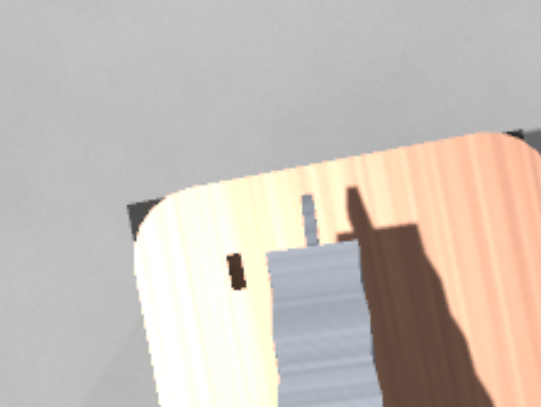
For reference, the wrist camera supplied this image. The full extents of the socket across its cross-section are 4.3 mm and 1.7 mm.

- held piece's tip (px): [308, 209]
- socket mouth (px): [236, 271]
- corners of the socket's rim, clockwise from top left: [225, 255], [240, 252], [247, 288], [232, 291]
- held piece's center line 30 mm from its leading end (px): [328, 382]
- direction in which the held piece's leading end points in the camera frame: [-0.07, -0.50, 0.86]
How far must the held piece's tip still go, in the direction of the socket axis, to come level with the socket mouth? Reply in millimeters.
Can't tell exactly from nearly end-on: roughly 14 to 38 mm. A look from the side would settle it.
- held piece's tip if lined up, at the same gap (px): [235, 269]
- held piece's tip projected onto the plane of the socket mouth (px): [300, 219]
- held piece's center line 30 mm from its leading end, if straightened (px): [320, 195]
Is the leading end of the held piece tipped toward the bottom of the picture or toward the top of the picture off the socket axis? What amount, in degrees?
up, 34°
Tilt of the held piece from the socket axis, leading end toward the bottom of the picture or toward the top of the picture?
up
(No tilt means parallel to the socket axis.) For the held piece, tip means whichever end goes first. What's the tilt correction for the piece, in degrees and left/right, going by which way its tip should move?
2° right
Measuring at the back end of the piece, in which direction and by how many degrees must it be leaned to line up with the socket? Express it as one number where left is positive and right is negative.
+2°
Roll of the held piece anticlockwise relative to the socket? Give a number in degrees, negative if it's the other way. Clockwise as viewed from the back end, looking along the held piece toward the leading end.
-3
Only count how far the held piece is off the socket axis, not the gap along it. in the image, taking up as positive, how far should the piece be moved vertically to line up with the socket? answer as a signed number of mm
-6.2 mm
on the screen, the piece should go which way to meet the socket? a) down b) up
a
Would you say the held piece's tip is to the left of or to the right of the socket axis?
right
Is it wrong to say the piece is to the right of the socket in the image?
No
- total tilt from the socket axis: 34°
